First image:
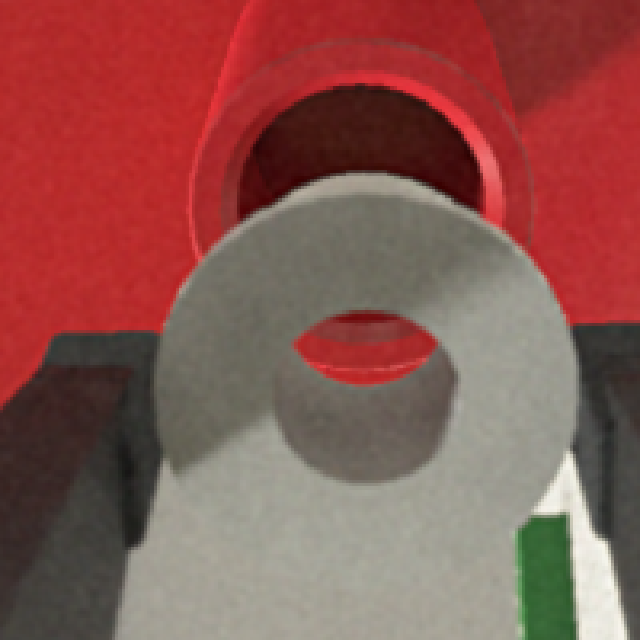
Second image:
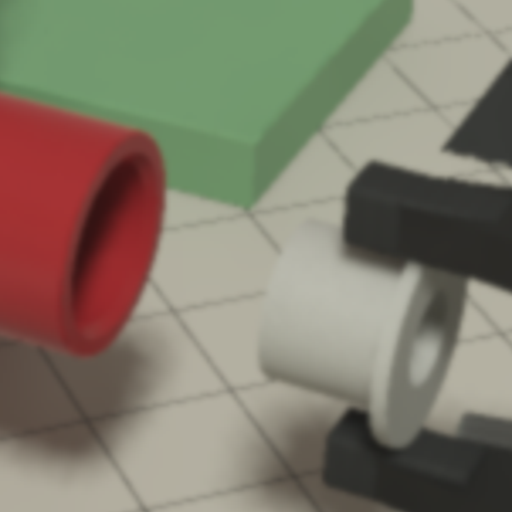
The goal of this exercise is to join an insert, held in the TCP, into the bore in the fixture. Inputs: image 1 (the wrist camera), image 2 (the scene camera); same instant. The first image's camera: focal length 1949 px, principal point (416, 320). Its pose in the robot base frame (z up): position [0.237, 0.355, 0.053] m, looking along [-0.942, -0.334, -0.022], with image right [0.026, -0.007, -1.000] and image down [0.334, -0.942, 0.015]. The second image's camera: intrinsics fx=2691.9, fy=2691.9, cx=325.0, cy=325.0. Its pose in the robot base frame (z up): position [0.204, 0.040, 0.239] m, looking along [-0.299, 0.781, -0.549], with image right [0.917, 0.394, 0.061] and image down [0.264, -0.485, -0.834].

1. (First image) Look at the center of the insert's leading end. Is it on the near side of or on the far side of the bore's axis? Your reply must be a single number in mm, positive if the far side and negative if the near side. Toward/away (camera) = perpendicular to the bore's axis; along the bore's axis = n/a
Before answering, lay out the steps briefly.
The first image: leading end at (365, 308), bore at (362, 211)
The second image: leading end at (291, 299), bore at (115, 245)
Let g be the gap along the axis, d the offset away from the first image's camera, and s the offset to the right in the first image
s ≈ 0.2 mm
In the first image it looks 7.4 mm out along the axis: 0.28 g + 0.96 d = 7.4
In the second image it looks 23.3 mm out along the axis: 0.93 g - 0.31 d + 0.21 s = 23.3
Solving: g = 25.1 mm, d = 0.4 mm
=> 0.4

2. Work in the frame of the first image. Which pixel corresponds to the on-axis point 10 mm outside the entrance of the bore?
(362, 244)

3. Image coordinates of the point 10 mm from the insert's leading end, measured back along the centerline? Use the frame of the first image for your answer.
(366, 353)

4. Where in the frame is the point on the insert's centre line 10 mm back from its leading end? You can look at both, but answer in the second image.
(364, 319)

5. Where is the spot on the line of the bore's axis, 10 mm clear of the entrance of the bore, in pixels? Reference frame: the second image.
(185, 265)

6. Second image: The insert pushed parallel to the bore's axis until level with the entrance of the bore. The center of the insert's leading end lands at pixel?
(114, 248)

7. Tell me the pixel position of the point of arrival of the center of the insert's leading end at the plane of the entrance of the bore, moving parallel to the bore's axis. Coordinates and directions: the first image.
(364, 214)
